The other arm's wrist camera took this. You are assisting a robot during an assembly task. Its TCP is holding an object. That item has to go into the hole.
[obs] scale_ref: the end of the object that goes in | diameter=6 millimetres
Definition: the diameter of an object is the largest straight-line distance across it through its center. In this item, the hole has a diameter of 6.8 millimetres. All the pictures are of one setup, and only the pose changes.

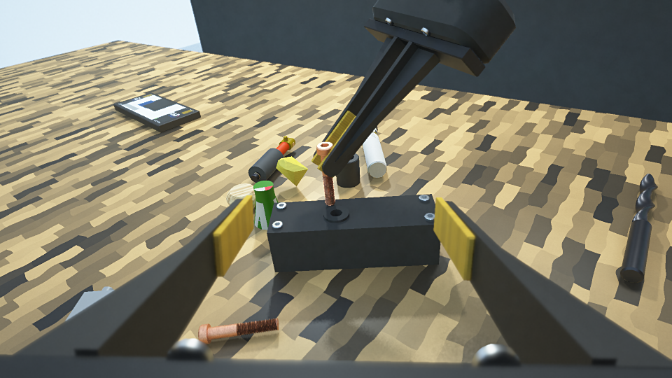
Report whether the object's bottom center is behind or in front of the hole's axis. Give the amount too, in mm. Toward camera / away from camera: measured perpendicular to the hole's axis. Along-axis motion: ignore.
10.2 mm behind

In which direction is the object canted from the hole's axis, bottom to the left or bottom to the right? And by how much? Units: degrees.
0.0°

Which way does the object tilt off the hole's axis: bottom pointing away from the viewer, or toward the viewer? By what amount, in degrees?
0.0°
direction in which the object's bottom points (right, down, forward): [0.07, 0.84, 0.54]

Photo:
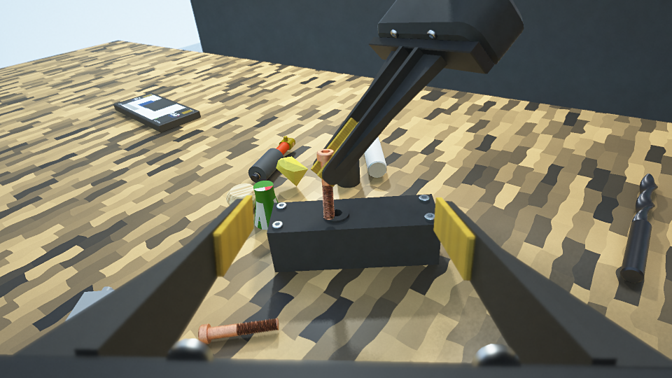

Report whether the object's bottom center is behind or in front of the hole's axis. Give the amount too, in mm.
7.7 mm in front

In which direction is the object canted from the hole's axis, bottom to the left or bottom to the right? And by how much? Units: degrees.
2.3° left

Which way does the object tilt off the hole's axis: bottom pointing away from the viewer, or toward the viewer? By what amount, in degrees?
9.5° toward
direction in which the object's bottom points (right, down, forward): [0.04, 0.92, 0.39]

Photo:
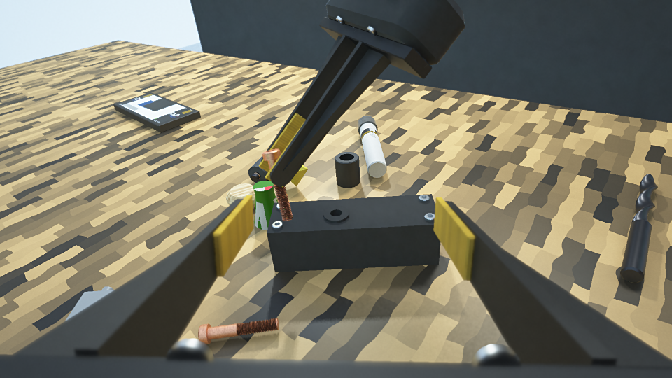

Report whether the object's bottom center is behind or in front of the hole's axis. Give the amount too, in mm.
8.8 mm in front

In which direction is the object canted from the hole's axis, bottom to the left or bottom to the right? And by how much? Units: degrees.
5.5° right

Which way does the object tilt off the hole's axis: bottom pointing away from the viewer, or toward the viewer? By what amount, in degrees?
18.4° toward
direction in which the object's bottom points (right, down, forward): [0.20, 0.95, 0.25]

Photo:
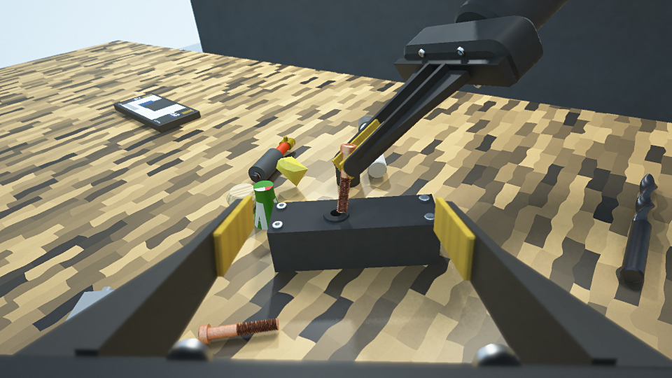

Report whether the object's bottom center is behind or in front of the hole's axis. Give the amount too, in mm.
1.8 mm in front

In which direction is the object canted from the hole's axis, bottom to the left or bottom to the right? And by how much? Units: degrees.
10.6° left

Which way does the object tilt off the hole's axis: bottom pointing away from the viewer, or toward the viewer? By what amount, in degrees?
17.7° toward
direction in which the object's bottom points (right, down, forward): [-0.10, 0.96, 0.25]

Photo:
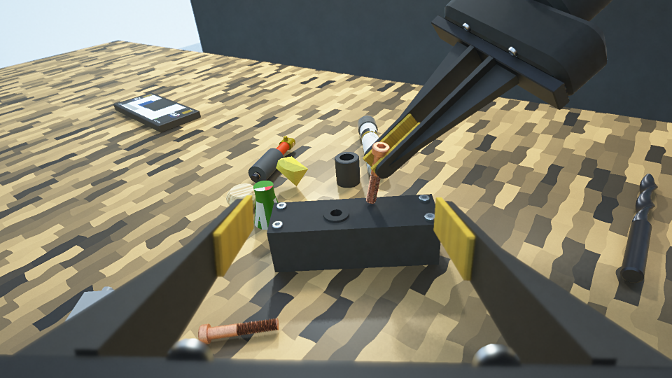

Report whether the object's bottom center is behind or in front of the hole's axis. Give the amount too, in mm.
9.2 mm behind

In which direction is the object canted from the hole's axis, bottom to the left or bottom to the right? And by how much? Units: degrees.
9.5° left

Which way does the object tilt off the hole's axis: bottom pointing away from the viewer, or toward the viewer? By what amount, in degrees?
6.4° away
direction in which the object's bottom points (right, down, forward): [-0.09, 0.77, 0.63]

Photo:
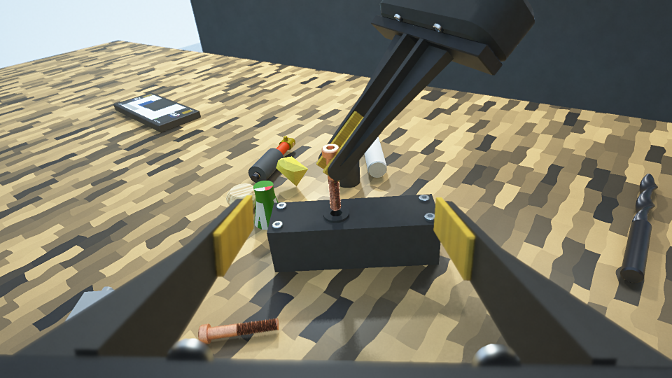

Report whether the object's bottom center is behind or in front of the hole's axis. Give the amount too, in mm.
0.0 mm

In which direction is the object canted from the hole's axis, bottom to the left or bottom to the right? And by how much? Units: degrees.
0.0°

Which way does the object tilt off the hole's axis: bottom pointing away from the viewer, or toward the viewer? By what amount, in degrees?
0.0°
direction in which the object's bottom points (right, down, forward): [0.07, 0.84, 0.54]

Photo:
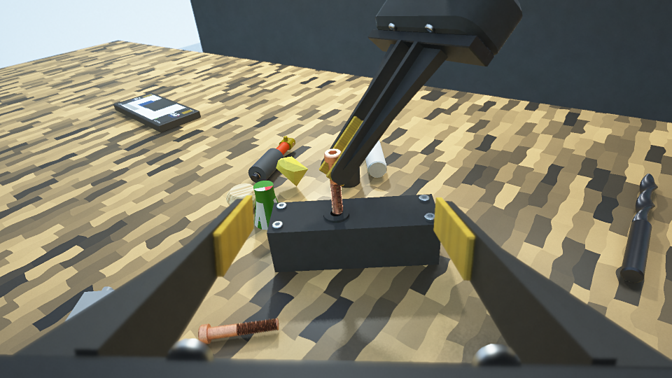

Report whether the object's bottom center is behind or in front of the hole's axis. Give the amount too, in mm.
1.0 mm behind

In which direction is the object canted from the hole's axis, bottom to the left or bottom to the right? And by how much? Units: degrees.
0.0°

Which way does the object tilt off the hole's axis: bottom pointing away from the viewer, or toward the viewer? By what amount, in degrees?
0.0°
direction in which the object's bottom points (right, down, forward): [0.07, 0.84, 0.54]

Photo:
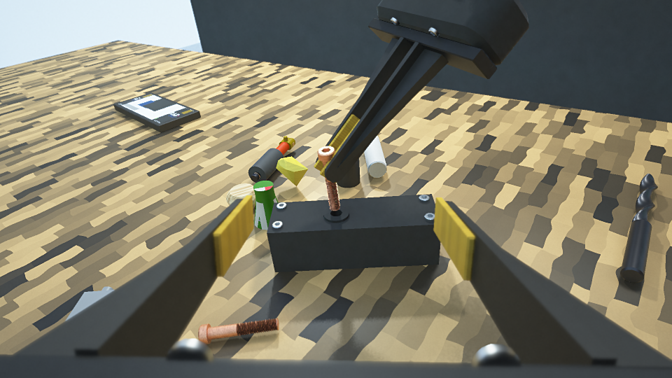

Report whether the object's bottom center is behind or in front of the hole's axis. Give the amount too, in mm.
2.0 mm behind

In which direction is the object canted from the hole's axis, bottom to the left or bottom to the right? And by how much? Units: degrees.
2.9° right

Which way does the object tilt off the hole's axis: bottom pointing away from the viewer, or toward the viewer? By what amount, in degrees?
2.0° away
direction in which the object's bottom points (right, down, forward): [0.12, 0.82, 0.57]
